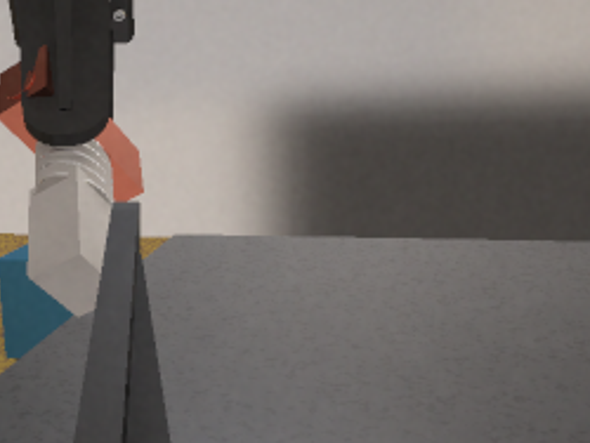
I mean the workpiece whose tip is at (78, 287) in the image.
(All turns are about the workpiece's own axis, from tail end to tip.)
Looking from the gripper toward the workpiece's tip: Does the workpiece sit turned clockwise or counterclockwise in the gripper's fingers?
Clockwise
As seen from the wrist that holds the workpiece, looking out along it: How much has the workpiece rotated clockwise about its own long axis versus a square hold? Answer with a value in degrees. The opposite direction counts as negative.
32
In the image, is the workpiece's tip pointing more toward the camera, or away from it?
Toward
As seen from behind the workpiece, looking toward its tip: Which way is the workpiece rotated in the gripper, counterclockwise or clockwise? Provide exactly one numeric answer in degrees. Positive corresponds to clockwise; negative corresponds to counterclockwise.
32
